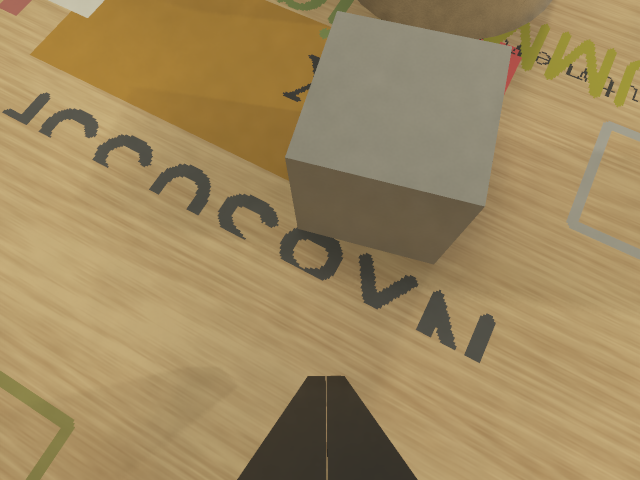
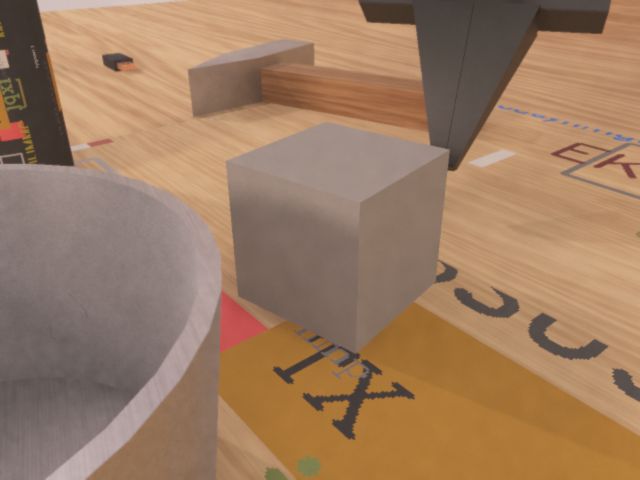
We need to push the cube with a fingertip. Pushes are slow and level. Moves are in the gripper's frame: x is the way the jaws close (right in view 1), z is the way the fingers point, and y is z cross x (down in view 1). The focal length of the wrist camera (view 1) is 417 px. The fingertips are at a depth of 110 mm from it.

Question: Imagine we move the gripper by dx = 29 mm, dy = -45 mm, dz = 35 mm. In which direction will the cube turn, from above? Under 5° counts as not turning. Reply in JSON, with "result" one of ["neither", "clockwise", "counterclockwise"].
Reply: {"result": "counterclockwise"}

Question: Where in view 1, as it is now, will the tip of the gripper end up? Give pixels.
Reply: (419, 187)

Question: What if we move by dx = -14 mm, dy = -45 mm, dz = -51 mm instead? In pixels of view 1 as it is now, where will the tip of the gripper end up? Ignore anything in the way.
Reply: (199, 342)

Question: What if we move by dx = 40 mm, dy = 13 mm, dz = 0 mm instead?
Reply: (474, 425)
